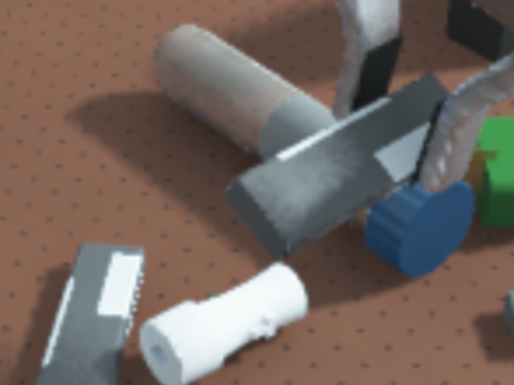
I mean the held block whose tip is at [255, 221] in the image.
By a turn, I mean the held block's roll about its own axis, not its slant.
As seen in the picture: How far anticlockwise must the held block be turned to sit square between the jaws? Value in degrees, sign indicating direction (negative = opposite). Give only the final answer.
18
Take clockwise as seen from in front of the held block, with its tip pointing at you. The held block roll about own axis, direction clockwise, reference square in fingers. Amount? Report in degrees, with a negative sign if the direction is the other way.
18
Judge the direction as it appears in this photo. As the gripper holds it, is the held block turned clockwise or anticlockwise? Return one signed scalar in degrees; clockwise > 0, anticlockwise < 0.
18
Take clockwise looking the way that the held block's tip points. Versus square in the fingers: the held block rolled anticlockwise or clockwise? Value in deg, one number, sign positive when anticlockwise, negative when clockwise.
18
